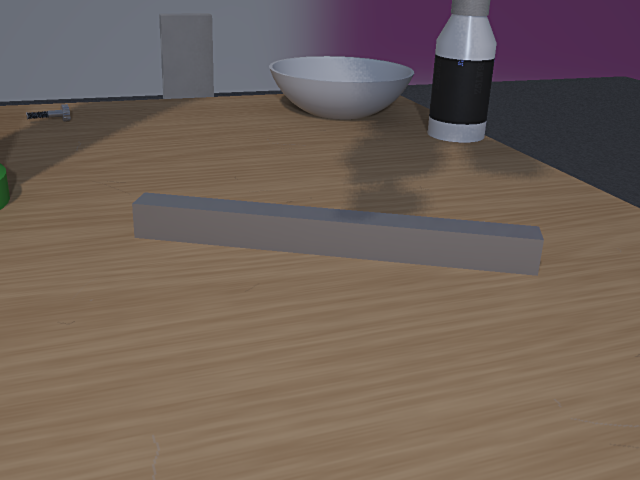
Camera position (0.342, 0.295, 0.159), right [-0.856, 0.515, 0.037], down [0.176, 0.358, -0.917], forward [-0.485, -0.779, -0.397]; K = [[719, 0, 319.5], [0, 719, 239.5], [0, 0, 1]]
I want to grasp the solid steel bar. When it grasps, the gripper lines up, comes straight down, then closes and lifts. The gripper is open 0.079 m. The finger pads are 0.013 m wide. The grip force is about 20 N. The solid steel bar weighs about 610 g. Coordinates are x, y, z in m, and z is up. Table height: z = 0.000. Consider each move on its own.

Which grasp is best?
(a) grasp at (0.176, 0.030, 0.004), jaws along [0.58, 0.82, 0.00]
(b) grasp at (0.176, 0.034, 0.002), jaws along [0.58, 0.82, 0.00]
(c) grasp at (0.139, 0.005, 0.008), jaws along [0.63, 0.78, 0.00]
(c)

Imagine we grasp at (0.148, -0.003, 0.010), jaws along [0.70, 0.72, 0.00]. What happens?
It's held firmly, and lifts cleanly.

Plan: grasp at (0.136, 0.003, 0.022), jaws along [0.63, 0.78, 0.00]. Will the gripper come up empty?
Yes

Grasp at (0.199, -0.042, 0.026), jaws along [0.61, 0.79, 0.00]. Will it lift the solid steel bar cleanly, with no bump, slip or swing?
No.

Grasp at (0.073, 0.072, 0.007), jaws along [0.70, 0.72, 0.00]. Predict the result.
It swings in the fingers, since they grip too far from its center of mass.
